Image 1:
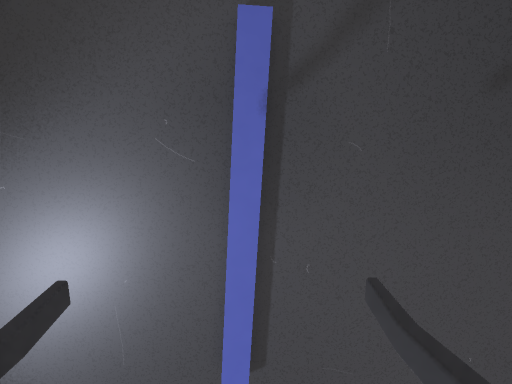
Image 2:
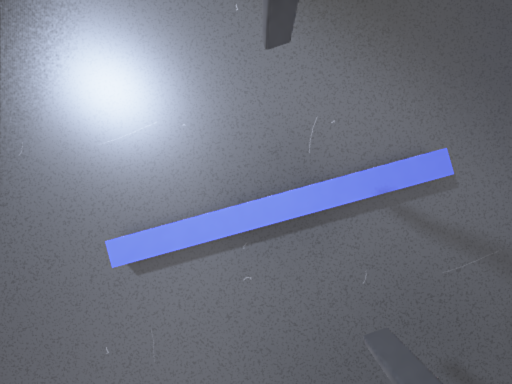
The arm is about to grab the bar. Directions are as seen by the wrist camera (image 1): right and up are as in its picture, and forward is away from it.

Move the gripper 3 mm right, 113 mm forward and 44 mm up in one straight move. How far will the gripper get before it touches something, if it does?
All the way

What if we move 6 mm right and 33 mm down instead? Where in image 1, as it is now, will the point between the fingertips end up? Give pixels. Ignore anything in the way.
(235, 382)

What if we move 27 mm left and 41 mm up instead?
(143, 178)
